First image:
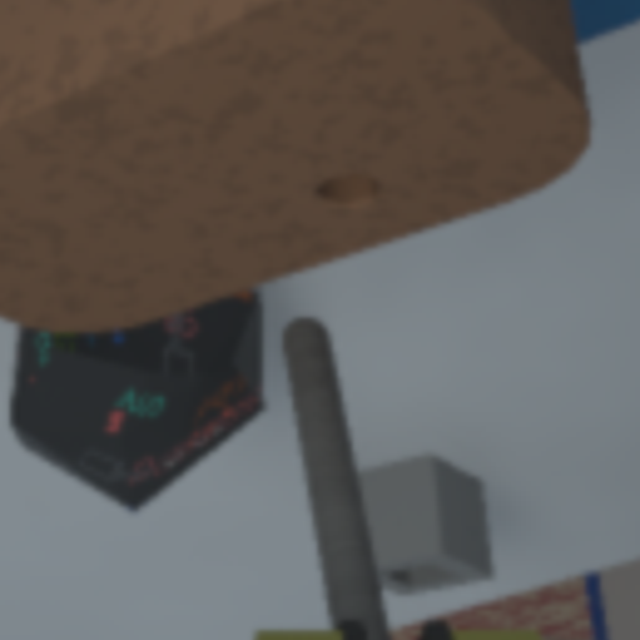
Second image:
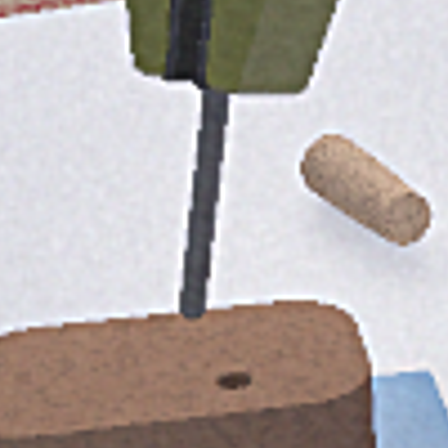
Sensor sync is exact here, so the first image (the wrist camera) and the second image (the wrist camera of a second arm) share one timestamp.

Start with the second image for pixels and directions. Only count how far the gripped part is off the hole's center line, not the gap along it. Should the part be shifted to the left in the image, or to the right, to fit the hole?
It should be shifted to the right.
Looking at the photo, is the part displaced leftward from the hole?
Yes
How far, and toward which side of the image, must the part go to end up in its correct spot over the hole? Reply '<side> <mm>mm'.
right 6mm
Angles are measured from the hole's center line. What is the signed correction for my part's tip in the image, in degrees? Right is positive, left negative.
12°
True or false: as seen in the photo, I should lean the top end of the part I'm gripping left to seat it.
True
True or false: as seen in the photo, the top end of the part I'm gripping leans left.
False
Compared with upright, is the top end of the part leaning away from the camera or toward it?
away
